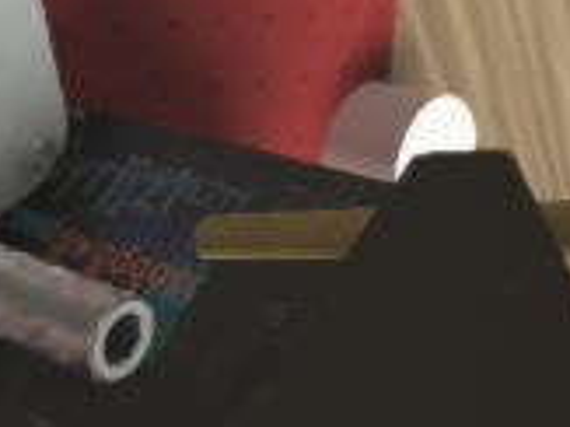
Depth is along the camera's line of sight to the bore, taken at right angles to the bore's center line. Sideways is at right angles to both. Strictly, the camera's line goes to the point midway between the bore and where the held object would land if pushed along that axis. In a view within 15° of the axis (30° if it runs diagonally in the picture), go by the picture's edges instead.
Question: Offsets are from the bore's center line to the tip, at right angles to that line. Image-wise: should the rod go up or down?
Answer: Down

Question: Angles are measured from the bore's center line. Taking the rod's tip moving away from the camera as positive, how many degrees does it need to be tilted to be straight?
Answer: -16°

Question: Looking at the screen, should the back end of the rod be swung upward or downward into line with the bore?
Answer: downward

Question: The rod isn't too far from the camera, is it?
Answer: Yes, it is.
